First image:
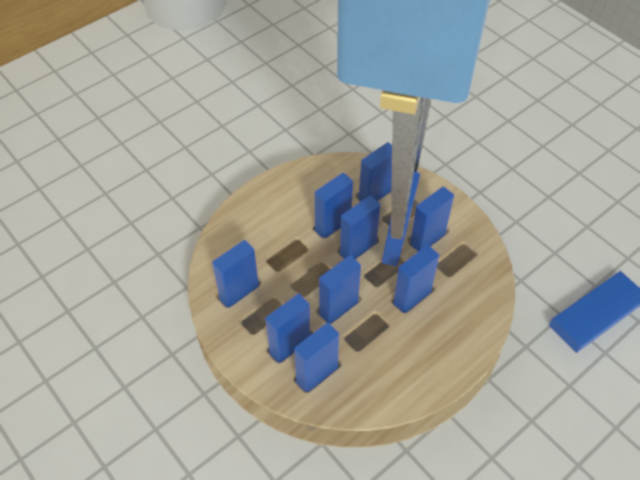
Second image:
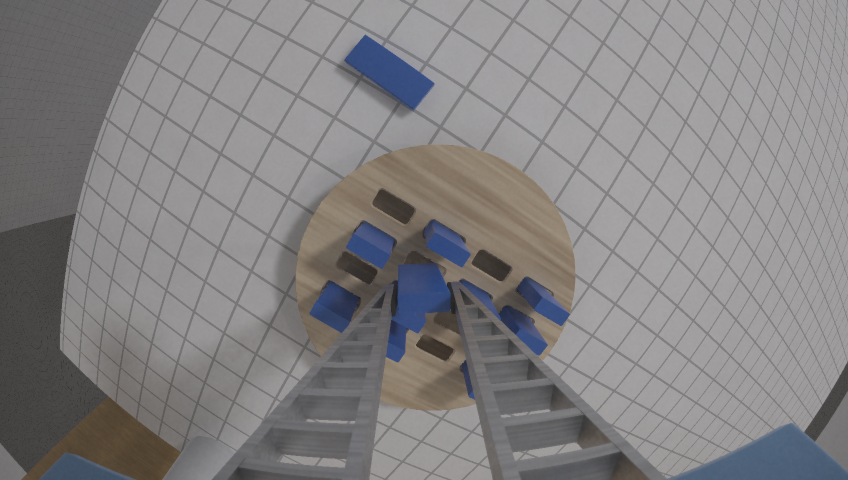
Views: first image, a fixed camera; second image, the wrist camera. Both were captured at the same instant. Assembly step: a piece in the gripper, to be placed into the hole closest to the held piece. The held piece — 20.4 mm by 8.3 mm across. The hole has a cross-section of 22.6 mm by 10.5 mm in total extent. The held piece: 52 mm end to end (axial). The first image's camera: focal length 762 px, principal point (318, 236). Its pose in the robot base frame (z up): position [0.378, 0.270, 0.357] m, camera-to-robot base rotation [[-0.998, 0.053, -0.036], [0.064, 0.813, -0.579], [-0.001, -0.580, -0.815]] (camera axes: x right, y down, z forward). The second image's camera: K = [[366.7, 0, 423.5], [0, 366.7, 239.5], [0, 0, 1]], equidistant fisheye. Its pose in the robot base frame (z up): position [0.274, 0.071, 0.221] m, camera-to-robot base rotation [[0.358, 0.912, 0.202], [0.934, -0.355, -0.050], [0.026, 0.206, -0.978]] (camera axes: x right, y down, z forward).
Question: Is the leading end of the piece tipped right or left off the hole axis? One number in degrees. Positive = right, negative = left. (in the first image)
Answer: -3

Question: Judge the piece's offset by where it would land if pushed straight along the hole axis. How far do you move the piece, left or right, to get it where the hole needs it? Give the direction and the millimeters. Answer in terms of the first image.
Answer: 3 mm left

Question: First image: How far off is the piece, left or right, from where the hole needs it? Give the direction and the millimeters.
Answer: 3 mm right

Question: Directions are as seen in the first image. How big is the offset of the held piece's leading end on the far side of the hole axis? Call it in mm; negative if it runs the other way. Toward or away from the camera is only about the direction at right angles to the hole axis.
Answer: +3

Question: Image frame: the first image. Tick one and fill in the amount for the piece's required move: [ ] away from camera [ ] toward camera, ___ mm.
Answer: Toward camera, 3 mm

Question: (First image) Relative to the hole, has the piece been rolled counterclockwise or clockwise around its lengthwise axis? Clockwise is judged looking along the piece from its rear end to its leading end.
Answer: Counterclockwise

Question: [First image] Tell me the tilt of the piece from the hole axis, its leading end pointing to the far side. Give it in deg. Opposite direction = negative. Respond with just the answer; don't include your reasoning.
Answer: +3

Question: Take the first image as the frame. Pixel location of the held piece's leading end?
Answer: (393, 248)

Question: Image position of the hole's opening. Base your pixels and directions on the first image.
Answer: (385, 268)

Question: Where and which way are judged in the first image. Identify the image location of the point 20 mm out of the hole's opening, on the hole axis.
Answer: (387, 246)

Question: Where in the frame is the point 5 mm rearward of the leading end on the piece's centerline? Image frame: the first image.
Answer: (394, 243)

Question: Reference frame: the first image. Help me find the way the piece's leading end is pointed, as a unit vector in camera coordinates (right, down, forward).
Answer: [-0.04, 0.54, 0.84]

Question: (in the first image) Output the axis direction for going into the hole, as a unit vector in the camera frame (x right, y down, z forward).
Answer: [0.00, 0.58, 0.81]

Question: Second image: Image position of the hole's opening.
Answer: (424, 267)

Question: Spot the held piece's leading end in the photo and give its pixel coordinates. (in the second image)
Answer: (418, 271)

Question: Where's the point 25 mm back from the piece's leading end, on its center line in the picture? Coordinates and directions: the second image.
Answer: (420, 284)

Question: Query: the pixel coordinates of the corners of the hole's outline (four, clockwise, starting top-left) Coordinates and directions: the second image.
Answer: (412, 249), (446, 270), (436, 285), (402, 265)

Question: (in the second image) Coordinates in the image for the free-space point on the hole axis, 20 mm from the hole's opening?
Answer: (425, 278)

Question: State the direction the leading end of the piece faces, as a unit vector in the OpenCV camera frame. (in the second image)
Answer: [-0.06, -0.15, 0.99]

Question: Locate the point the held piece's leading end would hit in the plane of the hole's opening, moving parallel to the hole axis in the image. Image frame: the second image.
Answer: (417, 263)

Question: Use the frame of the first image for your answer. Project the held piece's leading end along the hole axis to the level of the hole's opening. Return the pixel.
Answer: (391, 264)
